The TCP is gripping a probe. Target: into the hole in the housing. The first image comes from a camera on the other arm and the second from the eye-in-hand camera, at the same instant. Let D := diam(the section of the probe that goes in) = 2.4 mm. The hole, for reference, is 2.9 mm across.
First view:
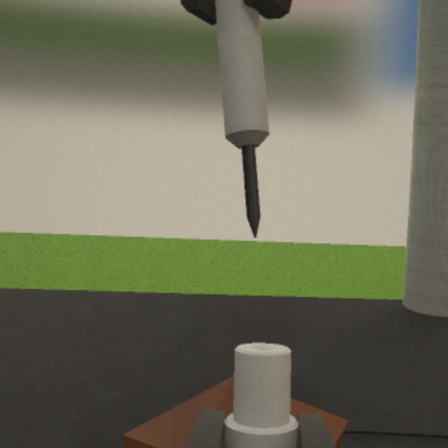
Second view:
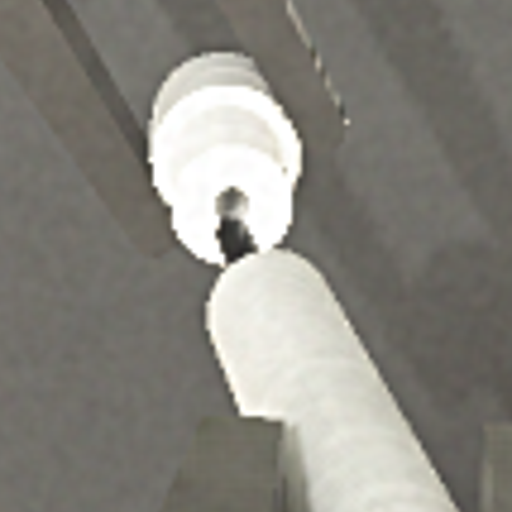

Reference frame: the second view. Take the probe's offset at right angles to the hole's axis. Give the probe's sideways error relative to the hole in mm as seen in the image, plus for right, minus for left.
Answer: -1 mm

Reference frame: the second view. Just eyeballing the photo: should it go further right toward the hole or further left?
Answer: It should go further right.

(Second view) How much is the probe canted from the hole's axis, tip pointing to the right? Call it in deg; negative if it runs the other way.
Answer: -7

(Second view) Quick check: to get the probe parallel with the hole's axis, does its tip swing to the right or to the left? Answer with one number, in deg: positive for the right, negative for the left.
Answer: 7

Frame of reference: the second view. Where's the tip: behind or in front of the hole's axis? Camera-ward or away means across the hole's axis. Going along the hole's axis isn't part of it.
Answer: in front
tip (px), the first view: (255, 237)
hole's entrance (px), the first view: (263, 347)
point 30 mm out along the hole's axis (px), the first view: (266, 174)
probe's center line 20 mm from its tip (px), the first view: (246, 121)
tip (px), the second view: (223, 217)
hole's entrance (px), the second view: (232, 206)
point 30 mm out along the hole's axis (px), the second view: (252, 361)
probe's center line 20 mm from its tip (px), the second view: (277, 327)
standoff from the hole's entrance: 19 mm
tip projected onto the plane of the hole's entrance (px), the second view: (215, 137)
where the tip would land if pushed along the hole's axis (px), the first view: (252, 353)

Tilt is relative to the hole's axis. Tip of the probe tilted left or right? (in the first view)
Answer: Right

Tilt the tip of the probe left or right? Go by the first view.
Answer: Left
